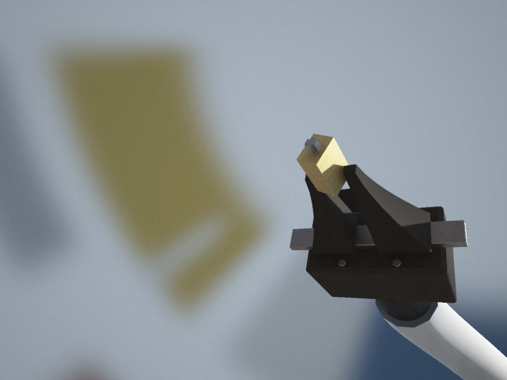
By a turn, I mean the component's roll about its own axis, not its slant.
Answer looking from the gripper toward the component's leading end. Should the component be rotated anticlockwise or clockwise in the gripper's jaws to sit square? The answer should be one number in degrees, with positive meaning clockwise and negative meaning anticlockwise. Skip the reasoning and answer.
24
